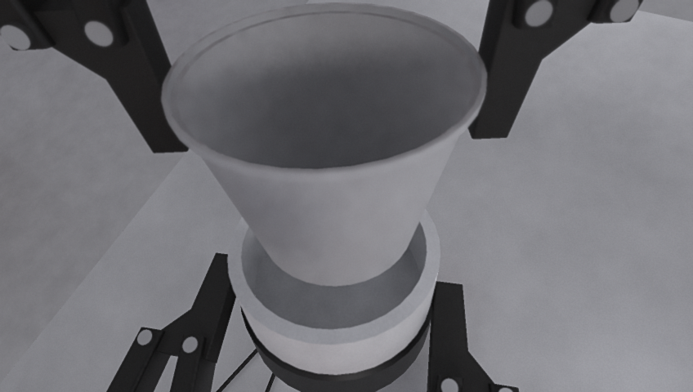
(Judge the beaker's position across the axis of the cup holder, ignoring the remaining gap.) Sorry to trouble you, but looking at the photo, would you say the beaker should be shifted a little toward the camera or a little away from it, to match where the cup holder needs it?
toward
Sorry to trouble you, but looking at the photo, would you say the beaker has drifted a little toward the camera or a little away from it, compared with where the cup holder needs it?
away
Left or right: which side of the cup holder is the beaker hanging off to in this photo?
right
